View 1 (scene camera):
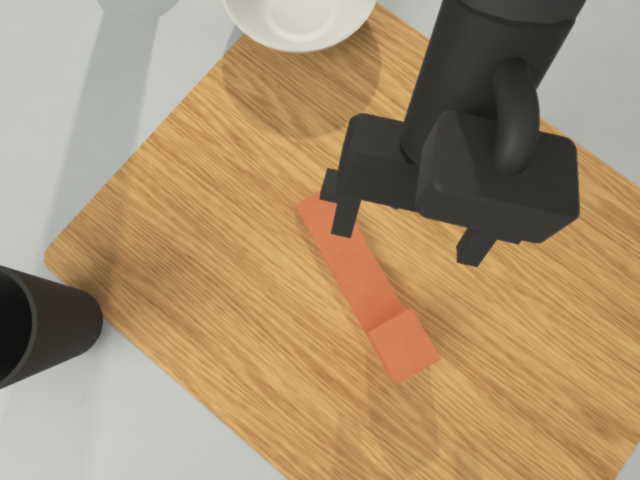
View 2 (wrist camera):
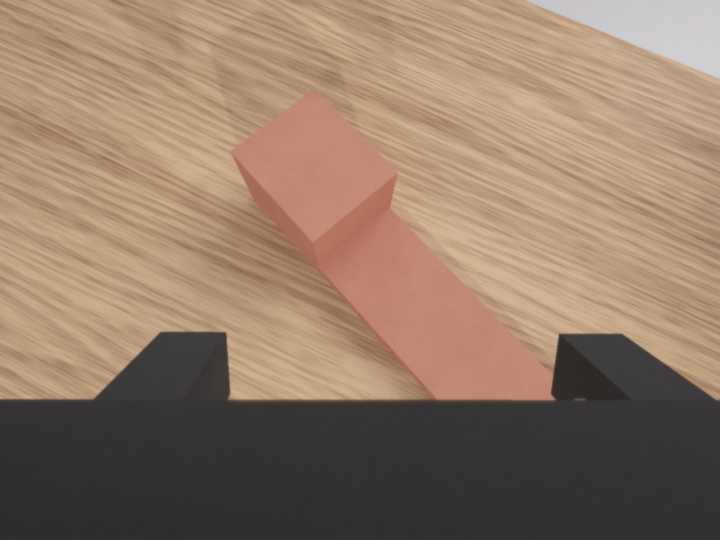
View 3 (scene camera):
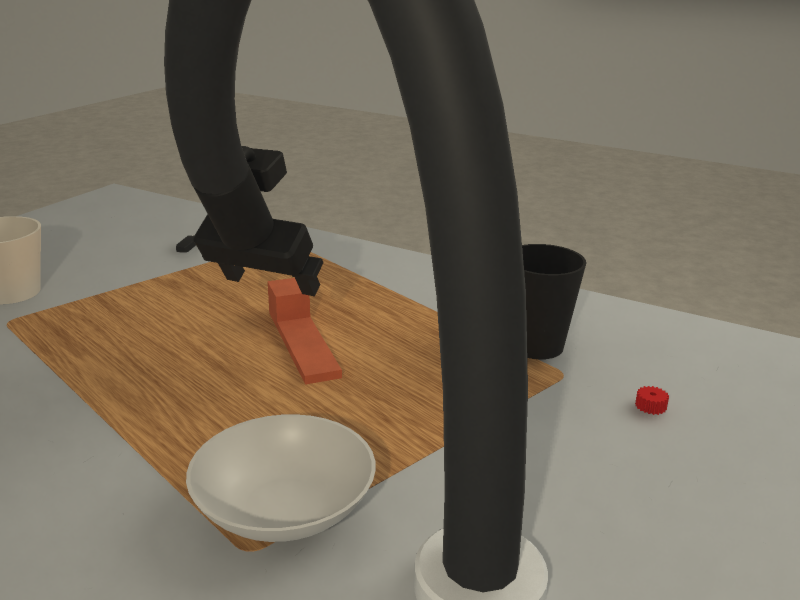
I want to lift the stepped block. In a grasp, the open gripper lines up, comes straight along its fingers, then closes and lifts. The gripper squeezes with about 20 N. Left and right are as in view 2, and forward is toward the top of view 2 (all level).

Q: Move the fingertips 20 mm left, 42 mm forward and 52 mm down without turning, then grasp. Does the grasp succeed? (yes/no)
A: no

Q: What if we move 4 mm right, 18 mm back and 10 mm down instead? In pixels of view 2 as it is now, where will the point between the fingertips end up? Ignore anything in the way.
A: [406, 442]
